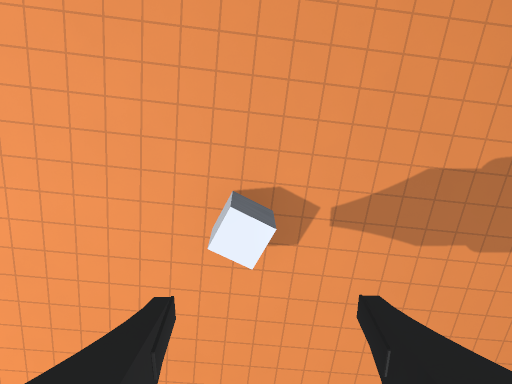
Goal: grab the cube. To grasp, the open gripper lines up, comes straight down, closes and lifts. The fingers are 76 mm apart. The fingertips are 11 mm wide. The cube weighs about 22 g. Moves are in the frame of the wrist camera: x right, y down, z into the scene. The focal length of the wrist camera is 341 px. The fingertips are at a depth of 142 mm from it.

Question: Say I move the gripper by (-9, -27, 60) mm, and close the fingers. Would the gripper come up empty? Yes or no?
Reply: No

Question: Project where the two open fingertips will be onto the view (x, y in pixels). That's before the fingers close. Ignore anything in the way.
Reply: (183, 228) and (312, 227)

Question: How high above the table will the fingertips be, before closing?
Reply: 19 mm

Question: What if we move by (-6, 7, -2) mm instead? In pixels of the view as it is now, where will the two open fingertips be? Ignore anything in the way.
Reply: (160, 325) and (345, 323)

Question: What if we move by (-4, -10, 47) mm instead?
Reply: (188, 261) and (325, 260)

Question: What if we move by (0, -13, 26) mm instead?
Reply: (187, 263) and (342, 262)

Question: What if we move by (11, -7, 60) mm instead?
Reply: (217, 261) and (345, 260)
